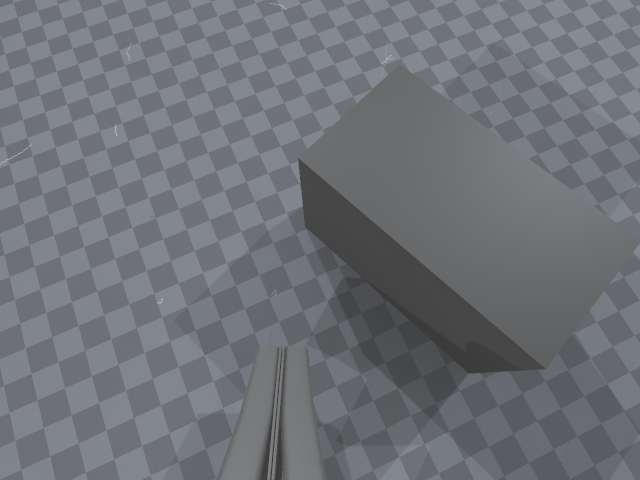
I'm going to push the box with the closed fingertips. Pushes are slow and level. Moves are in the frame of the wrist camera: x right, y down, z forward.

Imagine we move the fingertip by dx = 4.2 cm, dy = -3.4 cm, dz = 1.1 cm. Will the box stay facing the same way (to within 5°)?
Yes

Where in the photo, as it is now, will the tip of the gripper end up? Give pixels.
(429, 242)

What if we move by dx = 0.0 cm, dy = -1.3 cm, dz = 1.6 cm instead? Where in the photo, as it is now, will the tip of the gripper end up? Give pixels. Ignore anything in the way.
(288, 308)

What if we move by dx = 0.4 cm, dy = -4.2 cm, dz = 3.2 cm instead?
(303, 218)

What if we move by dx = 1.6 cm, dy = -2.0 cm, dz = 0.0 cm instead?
(342, 292)

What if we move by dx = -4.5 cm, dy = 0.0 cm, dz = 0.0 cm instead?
(119, 365)

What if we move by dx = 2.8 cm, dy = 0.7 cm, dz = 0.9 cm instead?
(380, 381)
